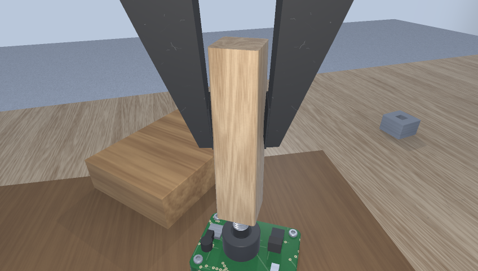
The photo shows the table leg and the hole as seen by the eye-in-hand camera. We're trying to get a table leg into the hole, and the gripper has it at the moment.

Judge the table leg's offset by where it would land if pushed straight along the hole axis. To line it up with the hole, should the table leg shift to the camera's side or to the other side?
the other side
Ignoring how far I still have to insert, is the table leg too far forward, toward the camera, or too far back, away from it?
It's too far forward.
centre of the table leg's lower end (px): (240,224)
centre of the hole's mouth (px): (241,230)
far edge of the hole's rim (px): (241,223)
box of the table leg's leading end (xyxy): [233, 218, 248, 231]
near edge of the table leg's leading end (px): (240,231)
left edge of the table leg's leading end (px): (232,224)
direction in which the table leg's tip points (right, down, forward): [0.01, 0.86, 0.52]
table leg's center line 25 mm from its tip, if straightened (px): (240,193)
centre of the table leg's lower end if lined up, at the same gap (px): (241,216)
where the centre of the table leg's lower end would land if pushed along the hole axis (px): (240,238)
